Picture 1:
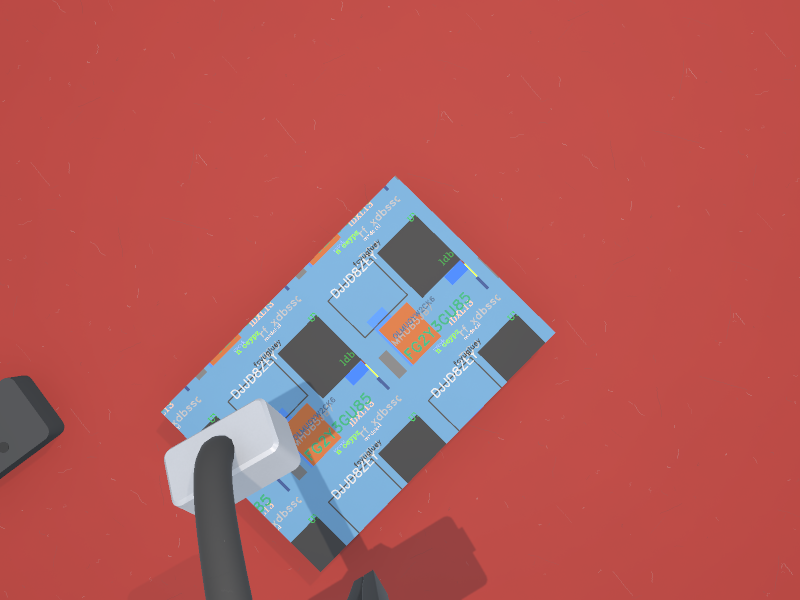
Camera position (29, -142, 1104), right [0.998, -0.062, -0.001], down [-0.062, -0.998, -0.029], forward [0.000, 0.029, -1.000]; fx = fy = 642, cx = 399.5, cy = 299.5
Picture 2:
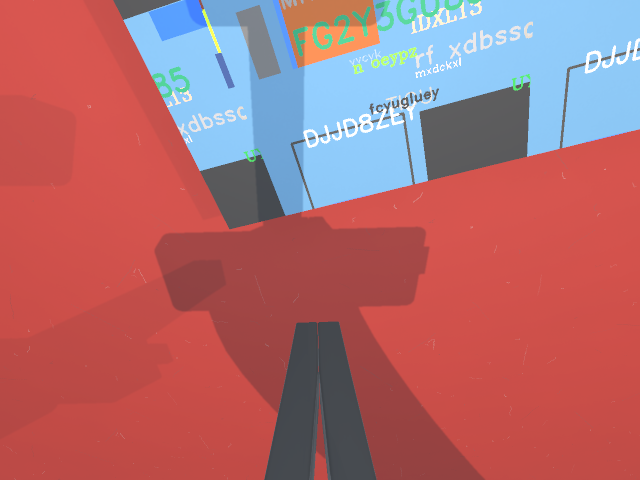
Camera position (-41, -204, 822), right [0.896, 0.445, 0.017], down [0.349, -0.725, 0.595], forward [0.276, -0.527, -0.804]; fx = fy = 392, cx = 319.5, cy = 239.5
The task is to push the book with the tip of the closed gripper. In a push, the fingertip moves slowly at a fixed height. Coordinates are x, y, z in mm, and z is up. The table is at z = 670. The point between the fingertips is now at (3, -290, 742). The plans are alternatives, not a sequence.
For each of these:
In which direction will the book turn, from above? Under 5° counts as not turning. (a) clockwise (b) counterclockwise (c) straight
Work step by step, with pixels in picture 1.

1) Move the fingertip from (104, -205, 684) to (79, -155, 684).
Center of mass: (359, 370)
Path: (523, 409) to (478, 333)
Looking along the push, its line passes 80 mm right of the center of mass.
Pushing on the right turns it counterclockwise.
Answer: b

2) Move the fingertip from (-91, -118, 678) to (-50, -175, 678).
Center of mass: (359, 370)
Path: (218, 294) to (285, 376)
Looking along the push, its line passes 40 mm right of the center of mass.
Pushing on the right turns it counterclockwise.
Answer: b

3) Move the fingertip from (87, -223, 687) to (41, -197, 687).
Center of mass: (359, 370)
Path: (498, 439) to (424, 402)
Looking along the push, its line passes 1 mm right of the center of mass.
That leaves almost no lever to turn it.
Answer: c

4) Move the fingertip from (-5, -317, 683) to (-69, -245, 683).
Center of mass: (359, 370)
Path: (365, 591) to (260, 486)
Looking along the push, its line passes 99 mm left of the center of mass.
Pushing on the left turns it clockwise.
Answer: a

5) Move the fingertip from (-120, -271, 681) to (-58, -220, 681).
Center of mass: (359, 370)
Path: (185, 530) to (276, 446)
The line of the push goes through the center of mass.
That leaves almost no lever to turn it.
Answer: c
